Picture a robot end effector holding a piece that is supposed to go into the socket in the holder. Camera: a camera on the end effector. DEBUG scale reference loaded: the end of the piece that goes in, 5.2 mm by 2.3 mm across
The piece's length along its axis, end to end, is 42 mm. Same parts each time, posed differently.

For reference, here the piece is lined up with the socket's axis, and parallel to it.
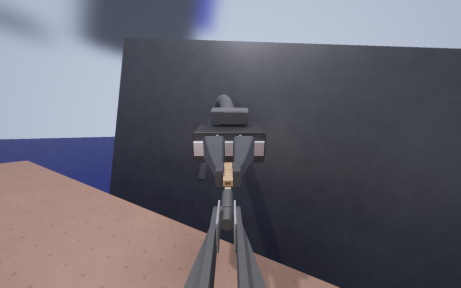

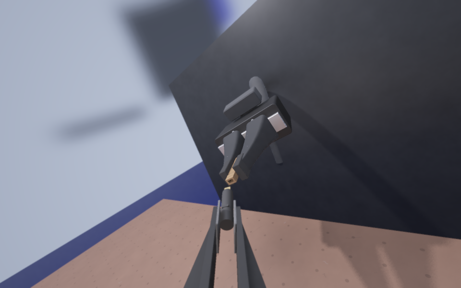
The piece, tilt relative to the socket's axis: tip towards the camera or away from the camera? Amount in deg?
14° away

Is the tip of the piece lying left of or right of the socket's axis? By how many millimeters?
0.1 mm right
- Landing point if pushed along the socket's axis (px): [231, 180]
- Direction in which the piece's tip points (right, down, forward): [0.00, -0.30, 0.96]

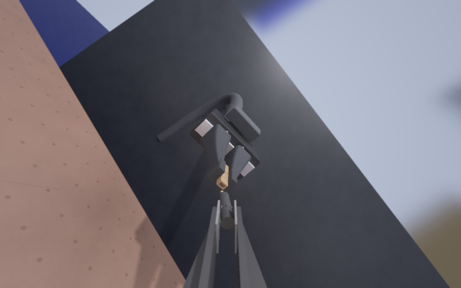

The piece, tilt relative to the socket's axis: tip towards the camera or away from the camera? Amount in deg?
8° away

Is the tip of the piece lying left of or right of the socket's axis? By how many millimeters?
1.6 mm right
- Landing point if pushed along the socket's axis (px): [223, 186]
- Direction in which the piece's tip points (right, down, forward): [-0.12, -0.18, 0.98]
